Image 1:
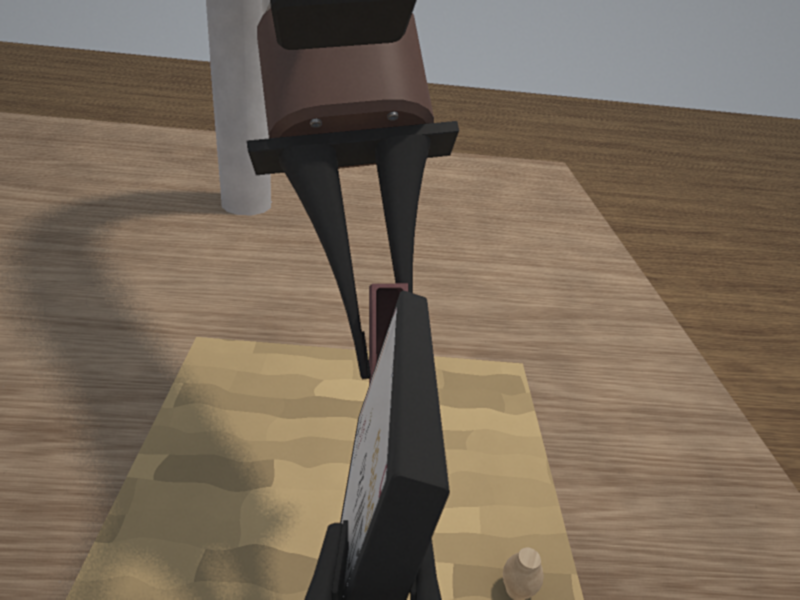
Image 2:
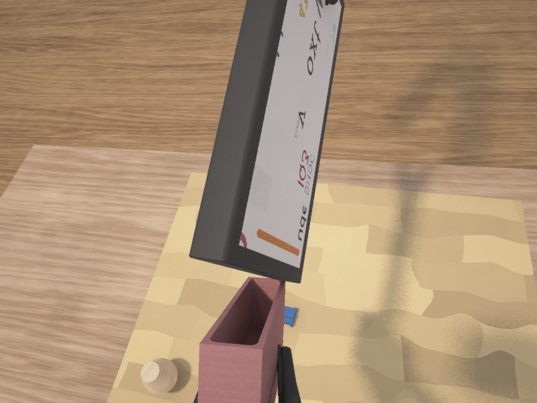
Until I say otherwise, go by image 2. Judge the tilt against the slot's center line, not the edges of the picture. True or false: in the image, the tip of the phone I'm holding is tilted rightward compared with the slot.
False
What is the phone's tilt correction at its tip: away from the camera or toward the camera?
The tip needs 16° away from the camera.
